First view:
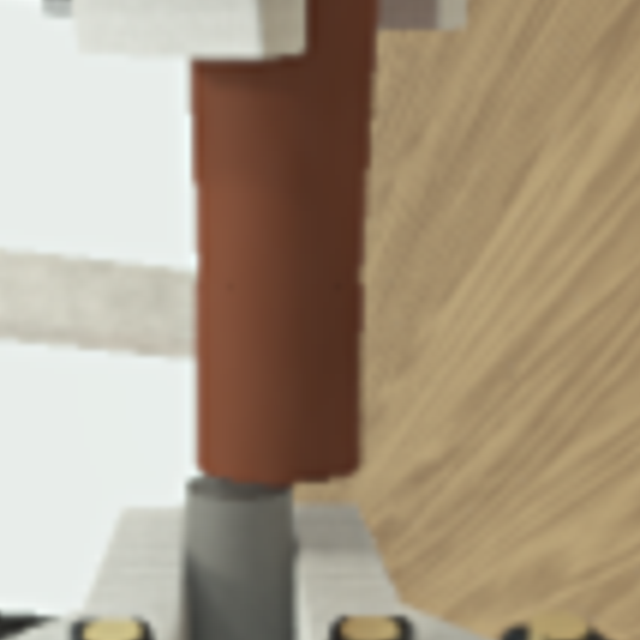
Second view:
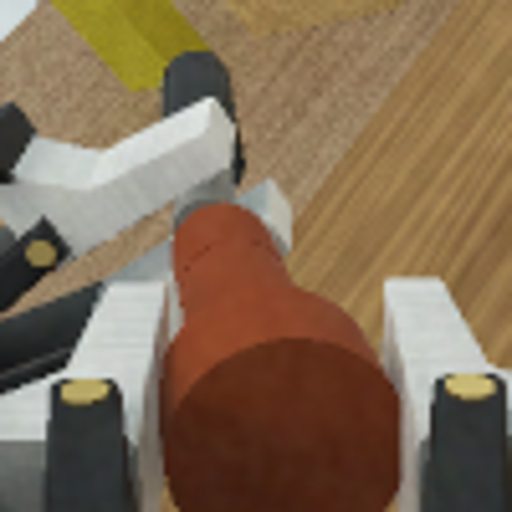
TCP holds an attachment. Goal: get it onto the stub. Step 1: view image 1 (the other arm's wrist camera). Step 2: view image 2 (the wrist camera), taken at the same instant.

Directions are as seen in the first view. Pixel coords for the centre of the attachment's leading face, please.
(277, 467)

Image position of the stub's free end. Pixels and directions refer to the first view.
(239, 484)

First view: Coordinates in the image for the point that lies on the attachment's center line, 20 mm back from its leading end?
(279, 254)

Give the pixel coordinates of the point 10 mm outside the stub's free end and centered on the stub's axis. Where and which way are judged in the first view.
(238, 380)

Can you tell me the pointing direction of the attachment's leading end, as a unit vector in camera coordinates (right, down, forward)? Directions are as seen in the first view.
[-0.01, 0.99, 0.16]

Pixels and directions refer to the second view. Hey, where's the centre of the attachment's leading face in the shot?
(222, 252)

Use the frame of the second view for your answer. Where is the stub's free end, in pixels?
(206, 230)

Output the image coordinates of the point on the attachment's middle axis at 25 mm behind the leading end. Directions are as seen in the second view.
(242, 313)

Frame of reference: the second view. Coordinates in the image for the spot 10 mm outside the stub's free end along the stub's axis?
(208, 254)

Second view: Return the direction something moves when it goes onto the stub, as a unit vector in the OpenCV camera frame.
[-0.06, -0.32, 0.95]

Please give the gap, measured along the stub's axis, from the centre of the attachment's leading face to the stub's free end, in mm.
1.5 mm

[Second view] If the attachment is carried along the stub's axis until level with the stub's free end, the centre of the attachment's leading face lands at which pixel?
(221, 248)

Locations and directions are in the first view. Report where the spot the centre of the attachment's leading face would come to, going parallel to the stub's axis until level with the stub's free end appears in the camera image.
(278, 482)

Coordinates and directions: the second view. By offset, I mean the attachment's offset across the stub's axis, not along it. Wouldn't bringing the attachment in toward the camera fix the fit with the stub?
Yes

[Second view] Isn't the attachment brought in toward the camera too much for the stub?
No

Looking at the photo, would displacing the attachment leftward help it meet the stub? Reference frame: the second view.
Yes

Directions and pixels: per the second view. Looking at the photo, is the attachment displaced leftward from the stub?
No

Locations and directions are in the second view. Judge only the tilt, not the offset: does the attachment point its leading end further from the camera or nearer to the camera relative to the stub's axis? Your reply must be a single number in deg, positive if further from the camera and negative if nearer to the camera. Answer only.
1

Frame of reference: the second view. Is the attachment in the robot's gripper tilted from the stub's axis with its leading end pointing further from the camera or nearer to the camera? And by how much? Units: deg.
further, 1°
